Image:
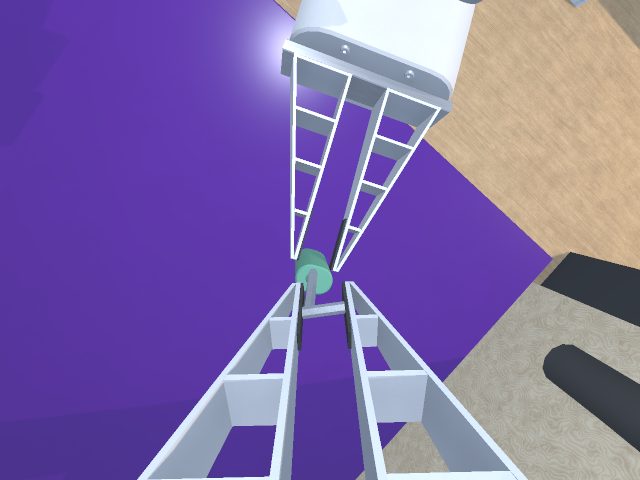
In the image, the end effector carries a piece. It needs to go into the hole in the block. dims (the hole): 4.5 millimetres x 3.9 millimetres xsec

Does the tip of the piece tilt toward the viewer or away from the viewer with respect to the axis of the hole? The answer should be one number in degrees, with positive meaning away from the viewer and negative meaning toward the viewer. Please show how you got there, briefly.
If it were straight, the piece would be seen about 17° from end-on
It's seen about 22° from end-on
Its rear end leans 22 - 17 = 5° away from the viewer, so its tip points toward the viewer
Answer: -5
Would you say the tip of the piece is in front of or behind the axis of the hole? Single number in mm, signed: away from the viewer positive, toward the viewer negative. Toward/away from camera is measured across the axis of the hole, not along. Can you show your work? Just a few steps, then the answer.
Tip at (313, 272), hole at (309, 279)
Gap along the axis ≈ 13.6 mm
Pushed straight in, it lands at (311, 263)
Its miss has a component of 14.6 px toward the viewer
Scale that way ≈ 2.05 px/mm
Offset = 14.6 / 2.05 = 7.1 mm
Answer: -7.1
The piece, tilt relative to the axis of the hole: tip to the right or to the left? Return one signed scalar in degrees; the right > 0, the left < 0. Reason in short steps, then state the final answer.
Tip at (313, 272)
30 mm back along its center line: (309, 305)
If it were straight, that would be at (318, 298)
The difference has a component of 10.5 px to the left
At about 2.94 px/mm, that's 10.5 / 2.94 = 3.6 mm
Its rear end leans asin(3.6 / 30) = 7° that way, so its tip points to the right
Answer: 7
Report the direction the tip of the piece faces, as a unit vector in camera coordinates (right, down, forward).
[0.03, -0.28, 0.96]
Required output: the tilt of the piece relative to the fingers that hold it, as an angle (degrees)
8
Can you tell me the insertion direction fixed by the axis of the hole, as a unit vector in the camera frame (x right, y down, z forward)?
[-0.08, -0.20, 0.98]
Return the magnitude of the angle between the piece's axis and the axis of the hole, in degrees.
8
